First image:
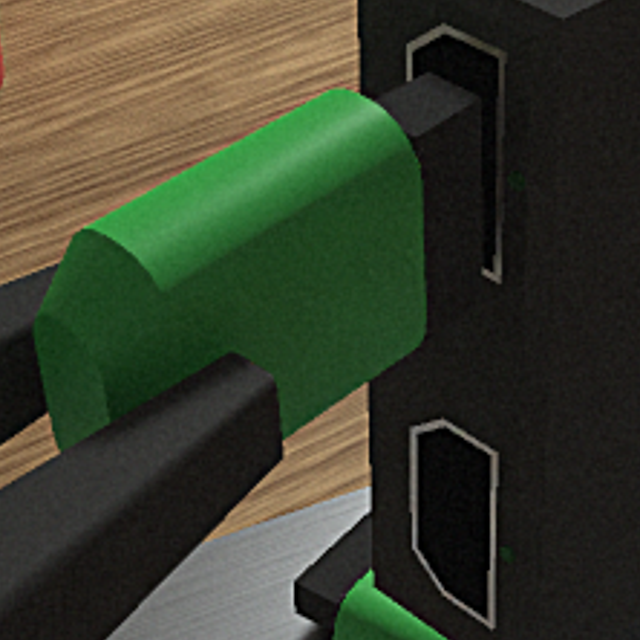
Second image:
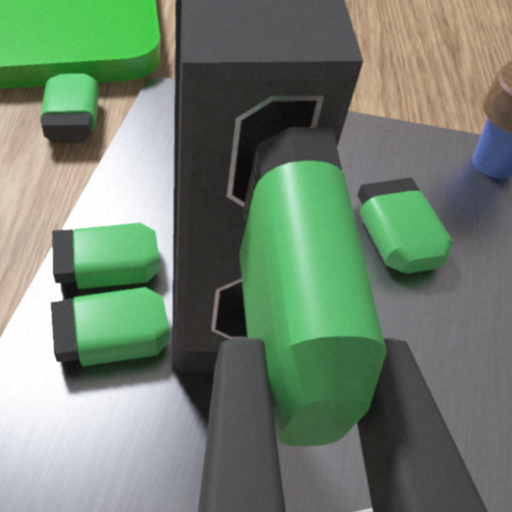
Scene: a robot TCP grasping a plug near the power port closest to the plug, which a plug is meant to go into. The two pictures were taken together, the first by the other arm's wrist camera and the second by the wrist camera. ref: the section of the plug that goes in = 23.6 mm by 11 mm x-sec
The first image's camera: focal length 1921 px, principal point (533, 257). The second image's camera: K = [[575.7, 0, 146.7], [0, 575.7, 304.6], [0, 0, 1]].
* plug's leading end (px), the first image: (441, 179)
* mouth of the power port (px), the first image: (454, 147)
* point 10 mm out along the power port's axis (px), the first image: (379, 185)
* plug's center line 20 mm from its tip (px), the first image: (288, 275)
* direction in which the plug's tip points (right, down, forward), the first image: [0.66, -0.46, 0.60]
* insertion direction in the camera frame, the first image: [0.68, -0.39, 0.62]
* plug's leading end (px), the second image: (281, 179)
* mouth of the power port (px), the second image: (269, 160)
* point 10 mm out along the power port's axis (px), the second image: (274, 201)
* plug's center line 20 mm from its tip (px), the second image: (296, 276)
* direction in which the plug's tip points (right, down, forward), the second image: [0.00, -0.86, 0.51]
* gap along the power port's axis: 3.6 mm
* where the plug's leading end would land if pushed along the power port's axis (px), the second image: (279, 165)
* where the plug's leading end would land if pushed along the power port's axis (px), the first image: (468, 165)

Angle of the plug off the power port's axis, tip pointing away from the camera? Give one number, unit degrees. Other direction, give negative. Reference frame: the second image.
-4.0

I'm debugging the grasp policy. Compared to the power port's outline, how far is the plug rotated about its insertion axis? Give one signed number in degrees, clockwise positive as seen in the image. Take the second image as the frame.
1.8°

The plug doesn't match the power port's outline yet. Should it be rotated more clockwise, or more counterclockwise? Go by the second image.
It should be rotated more counterclockwise.

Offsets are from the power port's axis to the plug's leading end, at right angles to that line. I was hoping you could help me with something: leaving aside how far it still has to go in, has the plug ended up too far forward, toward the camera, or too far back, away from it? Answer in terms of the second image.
back

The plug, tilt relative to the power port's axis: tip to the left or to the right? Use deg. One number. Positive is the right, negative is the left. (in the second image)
-0.7
